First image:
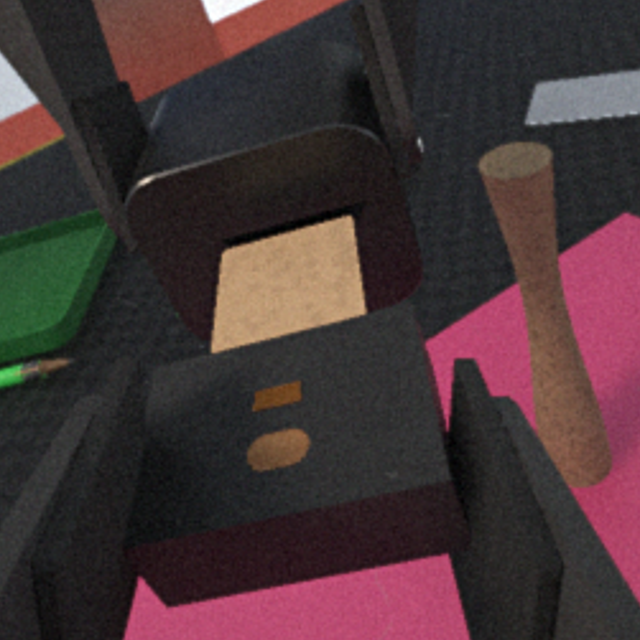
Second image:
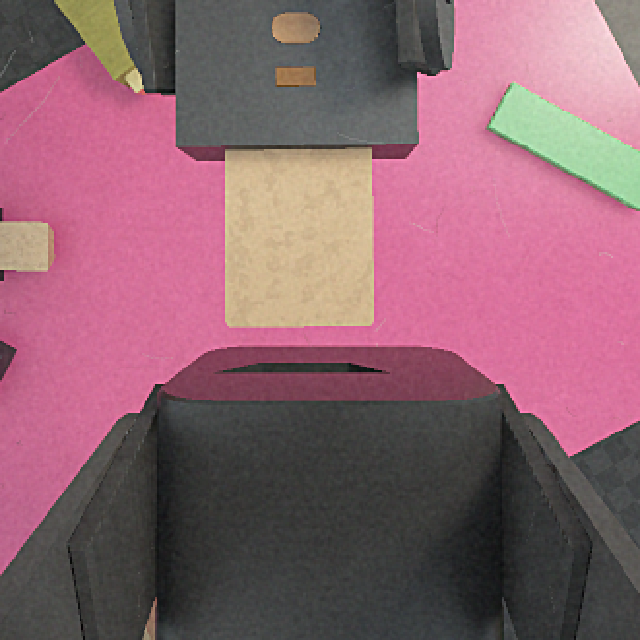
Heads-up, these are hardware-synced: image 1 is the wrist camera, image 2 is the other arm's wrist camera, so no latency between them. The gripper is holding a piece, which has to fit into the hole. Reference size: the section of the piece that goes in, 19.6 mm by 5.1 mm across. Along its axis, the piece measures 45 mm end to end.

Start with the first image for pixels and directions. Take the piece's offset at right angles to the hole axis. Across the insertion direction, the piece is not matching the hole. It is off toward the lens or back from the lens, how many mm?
Toward the lens, 3.9 mm.
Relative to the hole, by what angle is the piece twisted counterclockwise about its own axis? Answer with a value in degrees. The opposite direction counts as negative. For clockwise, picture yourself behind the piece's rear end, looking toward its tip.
0
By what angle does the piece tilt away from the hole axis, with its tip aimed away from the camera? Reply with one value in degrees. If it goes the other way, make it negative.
0
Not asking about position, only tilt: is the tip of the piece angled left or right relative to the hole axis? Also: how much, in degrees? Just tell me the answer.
Left, 1°
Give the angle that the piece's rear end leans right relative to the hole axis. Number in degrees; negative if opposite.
1
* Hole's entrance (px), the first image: (299, 238)
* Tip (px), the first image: (291, 245)
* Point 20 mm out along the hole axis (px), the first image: (300, 330)
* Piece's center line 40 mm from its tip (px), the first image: (296, 495)
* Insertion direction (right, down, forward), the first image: [0.00, -0.54, 0.84]
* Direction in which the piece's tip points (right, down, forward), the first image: [-0.01, -0.53, 0.85]
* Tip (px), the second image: (301, 323)
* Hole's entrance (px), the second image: (303, 367)
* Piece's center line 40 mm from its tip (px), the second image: (298, 34)
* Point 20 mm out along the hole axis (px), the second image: (303, 227)
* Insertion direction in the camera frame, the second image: [0.00, 1.00, -0.04]
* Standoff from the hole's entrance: 6.7 mm
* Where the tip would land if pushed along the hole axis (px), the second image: (300, 373)
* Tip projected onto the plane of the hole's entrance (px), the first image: (291, 218)
